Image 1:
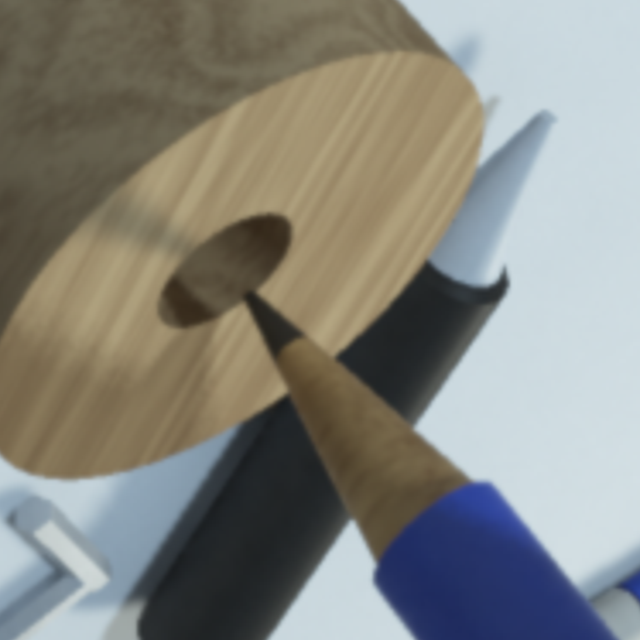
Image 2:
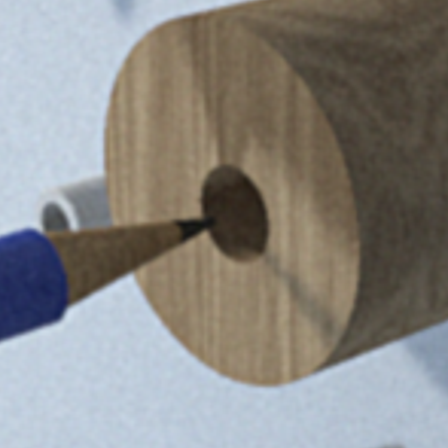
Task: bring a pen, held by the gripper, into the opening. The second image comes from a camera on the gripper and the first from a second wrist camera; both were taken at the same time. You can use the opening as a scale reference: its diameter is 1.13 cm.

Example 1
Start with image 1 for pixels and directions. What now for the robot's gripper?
It's lined up and straight, so guide it straight in.
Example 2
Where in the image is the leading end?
x=249, y=295
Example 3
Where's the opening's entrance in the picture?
x=226, y=270
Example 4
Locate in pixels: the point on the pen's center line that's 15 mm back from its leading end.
x=367, y=448
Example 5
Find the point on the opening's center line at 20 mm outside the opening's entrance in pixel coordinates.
x=384, y=474
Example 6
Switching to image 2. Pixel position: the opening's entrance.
x=233, y=214
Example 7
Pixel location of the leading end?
x=214, y=221
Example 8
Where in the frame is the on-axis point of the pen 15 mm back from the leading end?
x=103, y=256
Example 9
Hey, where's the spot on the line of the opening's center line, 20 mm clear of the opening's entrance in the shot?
x=86, y=261
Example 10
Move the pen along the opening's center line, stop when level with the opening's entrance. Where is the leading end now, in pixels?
x=232, y=215
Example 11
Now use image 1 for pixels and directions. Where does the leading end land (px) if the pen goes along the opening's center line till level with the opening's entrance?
x=228, y=269
